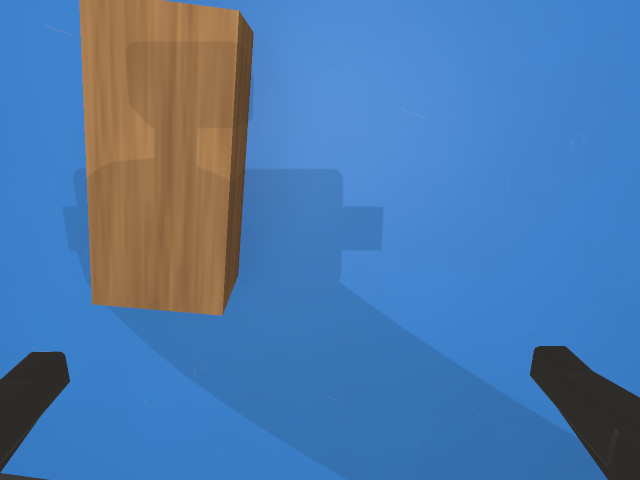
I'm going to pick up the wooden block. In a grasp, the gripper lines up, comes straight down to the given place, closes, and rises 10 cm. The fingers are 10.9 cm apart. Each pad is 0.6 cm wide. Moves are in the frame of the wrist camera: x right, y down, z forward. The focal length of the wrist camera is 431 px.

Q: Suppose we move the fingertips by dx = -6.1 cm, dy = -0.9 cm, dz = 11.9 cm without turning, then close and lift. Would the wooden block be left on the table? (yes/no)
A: no

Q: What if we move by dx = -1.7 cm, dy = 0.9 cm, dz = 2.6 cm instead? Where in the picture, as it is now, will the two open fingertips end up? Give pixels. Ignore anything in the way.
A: (63, 373) and (432, 368)

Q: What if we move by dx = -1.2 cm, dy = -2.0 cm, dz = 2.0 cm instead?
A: (69, 273) and (455, 272)
